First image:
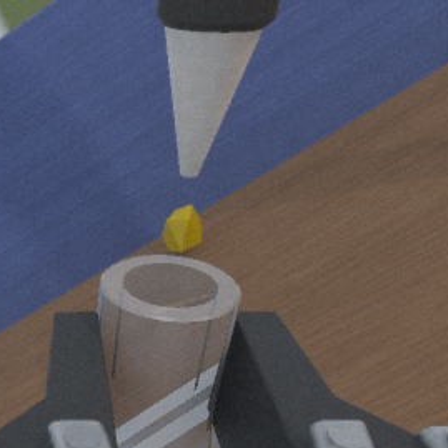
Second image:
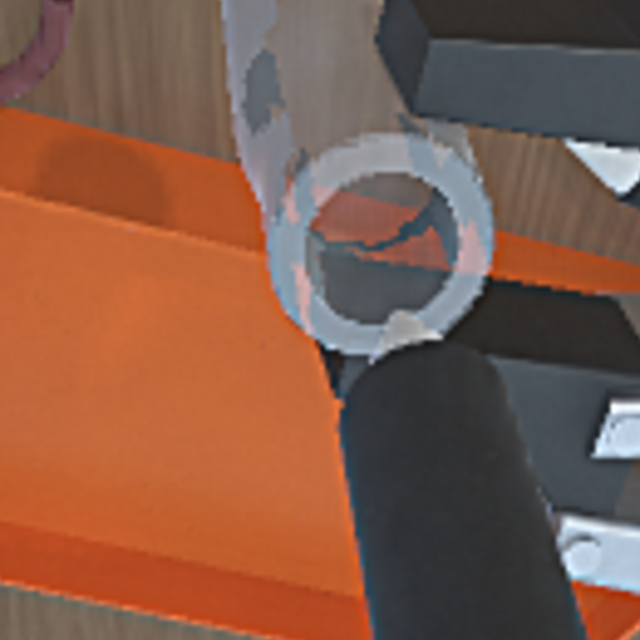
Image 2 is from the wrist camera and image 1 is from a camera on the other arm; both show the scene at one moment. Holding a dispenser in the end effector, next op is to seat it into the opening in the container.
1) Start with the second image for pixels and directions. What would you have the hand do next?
It's lined up and straight, so push it straight in.
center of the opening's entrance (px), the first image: [169, 283]
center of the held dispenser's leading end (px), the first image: [188, 174]
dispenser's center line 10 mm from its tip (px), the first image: [201, 96]
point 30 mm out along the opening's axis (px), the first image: [204, 70]
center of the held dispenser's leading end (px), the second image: [400, 323]
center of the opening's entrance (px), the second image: [381, 250]
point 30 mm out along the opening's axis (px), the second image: [416, 391]
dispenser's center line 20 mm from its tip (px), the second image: [425, 428]
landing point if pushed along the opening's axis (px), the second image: [381, 247]
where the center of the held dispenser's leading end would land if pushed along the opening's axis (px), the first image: [171, 283]
